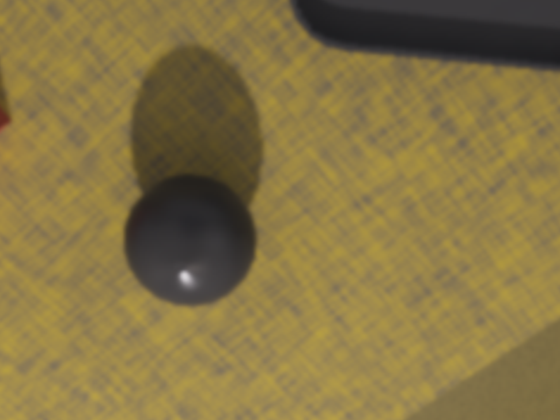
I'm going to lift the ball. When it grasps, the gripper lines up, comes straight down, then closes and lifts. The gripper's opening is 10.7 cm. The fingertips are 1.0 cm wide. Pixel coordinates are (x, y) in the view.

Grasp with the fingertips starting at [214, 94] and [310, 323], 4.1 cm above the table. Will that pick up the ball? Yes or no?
No
